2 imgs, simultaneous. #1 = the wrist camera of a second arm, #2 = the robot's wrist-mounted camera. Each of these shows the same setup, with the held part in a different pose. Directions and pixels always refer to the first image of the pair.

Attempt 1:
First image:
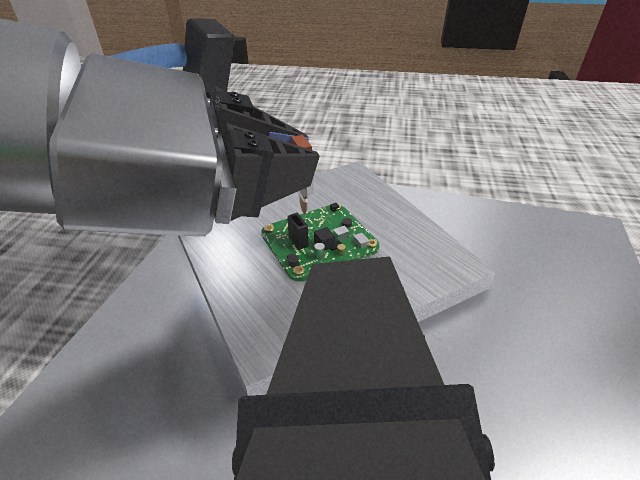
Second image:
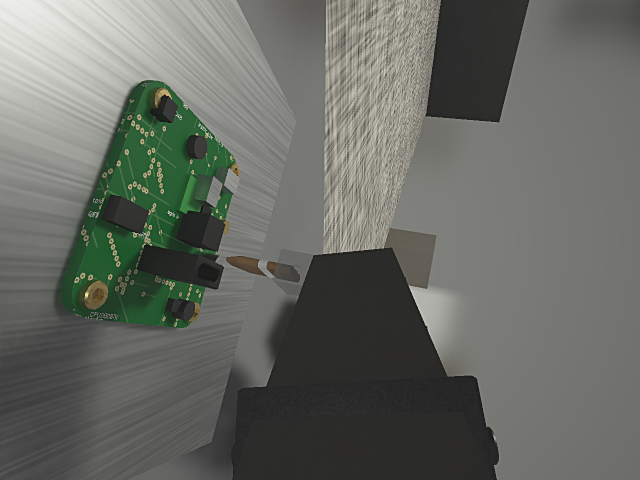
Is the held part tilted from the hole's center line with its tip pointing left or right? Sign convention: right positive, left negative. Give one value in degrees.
0
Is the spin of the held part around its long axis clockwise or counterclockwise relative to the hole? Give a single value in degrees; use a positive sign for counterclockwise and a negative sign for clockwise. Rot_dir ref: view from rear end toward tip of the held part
-7
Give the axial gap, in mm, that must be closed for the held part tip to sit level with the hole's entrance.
4.5 mm

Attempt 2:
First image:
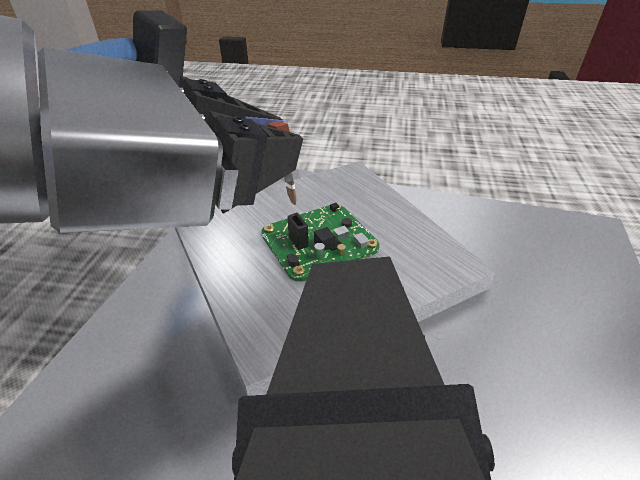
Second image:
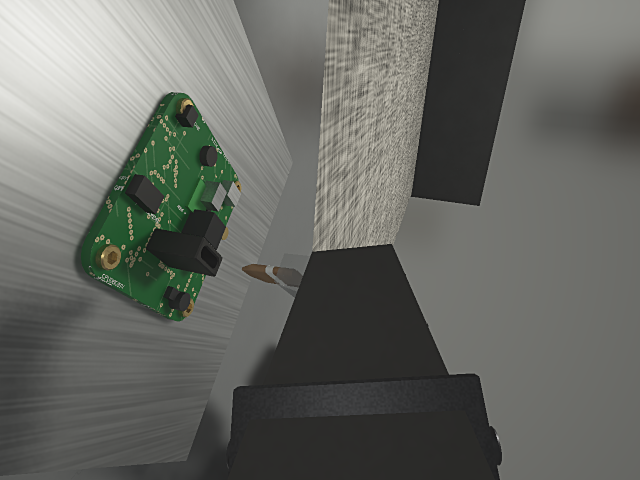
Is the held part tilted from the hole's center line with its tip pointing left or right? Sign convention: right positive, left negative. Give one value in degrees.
8
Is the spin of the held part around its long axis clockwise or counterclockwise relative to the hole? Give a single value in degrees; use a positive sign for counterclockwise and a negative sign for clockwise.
0
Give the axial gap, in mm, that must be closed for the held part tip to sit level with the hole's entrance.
12.4 mm

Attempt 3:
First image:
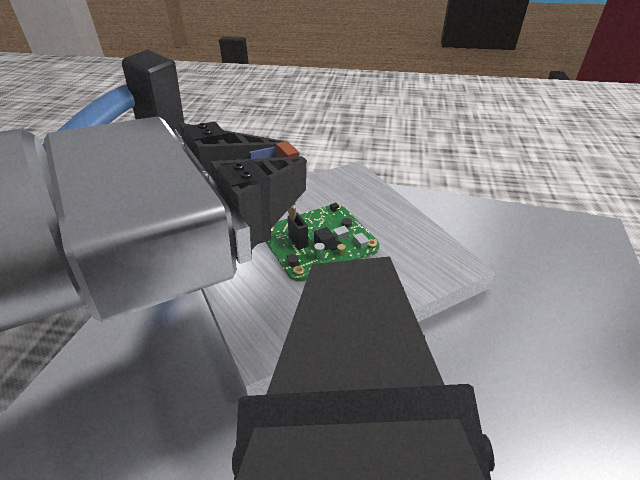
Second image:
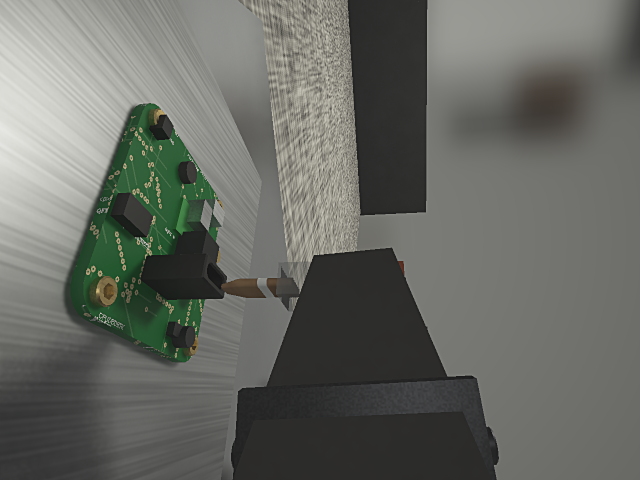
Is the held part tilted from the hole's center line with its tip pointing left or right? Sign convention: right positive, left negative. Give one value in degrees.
0
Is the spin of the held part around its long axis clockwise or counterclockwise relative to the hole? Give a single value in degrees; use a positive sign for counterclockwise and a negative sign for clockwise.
1
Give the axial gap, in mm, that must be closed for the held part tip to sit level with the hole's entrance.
2.9 mm
